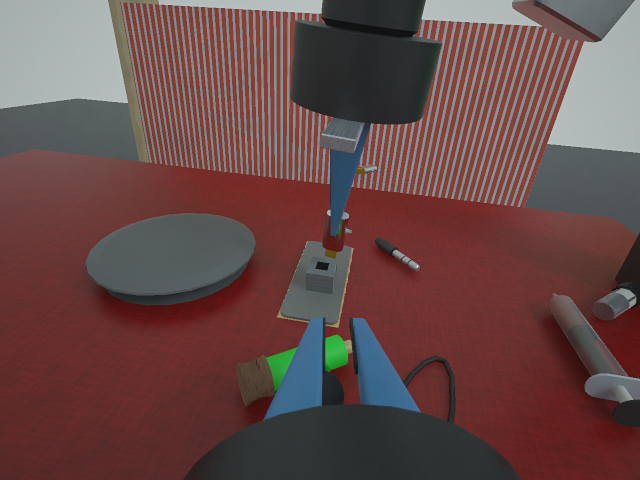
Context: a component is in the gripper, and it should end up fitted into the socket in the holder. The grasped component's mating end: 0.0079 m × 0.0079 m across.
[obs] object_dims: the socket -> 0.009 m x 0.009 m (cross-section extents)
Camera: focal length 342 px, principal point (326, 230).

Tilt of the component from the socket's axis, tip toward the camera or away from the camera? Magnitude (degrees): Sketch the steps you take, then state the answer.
If it were straight, the component would be seen about 53° from end-on
It's seen about 53° from end-on
Its rear end leans 53 - 53 = 0°
Answer: 0°

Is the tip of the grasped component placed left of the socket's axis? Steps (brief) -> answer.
Tip at (331, 254), socket at (322, 265)
Gap along the axis ≈ 10.1 mm
Pushed straight in, it lands at (330, 265)
Its miss has a component of 8.2 px right
Scale that way ≈ 1.36 px/mm
Offset = 8.2 / 1.36 = 6.0 mm
Answer: No

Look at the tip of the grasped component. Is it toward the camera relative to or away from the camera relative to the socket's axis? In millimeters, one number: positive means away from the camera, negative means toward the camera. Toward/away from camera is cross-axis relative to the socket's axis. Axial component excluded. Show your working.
Tip at (331, 254), socket at (322, 265)
Gap along the axis ≈ 10.1 mm
Pushed straight in, it lands at (330, 265)
Its miss has a component of 0.9 px away from the camera
Scale that way ≈ 0.85 px/mm
Offset = 0.9 / 0.85 = 1.1 mm
Answer: +1.1

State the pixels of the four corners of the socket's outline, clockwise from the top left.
(317, 261), (329, 263), (327, 270), (315, 268)

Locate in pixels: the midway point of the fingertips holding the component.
(335, 227)

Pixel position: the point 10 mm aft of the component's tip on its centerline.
(333, 243)

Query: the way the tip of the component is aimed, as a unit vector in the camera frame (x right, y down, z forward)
[-0.12, 0.83, 0.54]

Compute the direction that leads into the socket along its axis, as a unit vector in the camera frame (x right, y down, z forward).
[-0.05, 0.84, 0.54]

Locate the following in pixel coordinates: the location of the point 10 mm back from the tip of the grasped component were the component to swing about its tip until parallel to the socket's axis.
(332, 243)

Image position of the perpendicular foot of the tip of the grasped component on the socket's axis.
(322, 254)
